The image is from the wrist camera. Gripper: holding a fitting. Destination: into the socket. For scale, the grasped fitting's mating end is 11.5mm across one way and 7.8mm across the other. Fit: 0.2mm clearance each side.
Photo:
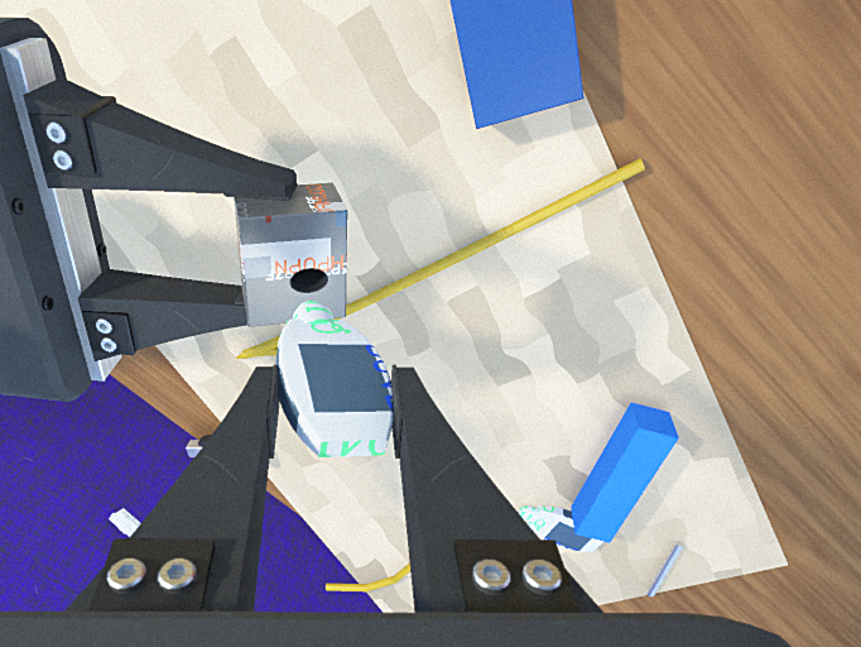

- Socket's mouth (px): [309, 280]
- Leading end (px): [310, 308]
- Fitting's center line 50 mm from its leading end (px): [343, 418]
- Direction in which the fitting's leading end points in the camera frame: [-0.18, -0.61, 0.77]
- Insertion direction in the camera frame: [-0.19, -0.59, 0.78]
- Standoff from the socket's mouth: 15.1 mm
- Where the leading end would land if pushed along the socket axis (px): [302, 283]
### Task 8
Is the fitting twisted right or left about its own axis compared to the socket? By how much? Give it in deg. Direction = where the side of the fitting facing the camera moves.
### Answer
Right, 7°
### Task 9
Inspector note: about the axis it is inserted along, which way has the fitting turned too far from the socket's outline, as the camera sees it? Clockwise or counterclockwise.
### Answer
clockwise
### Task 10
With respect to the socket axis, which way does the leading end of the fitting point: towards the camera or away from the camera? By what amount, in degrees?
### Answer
Towards, 1°
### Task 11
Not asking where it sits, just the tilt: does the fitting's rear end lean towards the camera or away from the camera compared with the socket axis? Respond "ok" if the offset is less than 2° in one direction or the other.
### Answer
ok
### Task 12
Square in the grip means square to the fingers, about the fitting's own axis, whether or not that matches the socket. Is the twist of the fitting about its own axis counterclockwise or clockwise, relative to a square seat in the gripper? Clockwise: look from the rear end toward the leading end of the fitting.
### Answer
Clockwise
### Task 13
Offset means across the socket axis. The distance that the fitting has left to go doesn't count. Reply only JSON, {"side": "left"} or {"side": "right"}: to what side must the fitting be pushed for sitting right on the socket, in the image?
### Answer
{"side": "right"}
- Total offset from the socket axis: 2.2 mm
